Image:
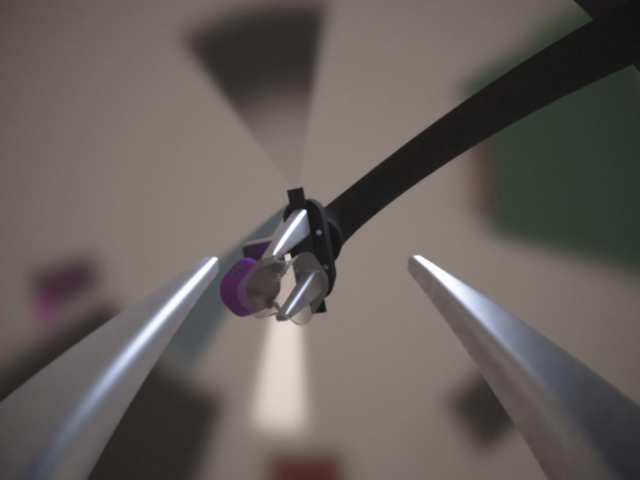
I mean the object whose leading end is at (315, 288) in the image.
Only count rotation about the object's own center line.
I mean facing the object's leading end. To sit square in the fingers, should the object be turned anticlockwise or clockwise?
Clockwise
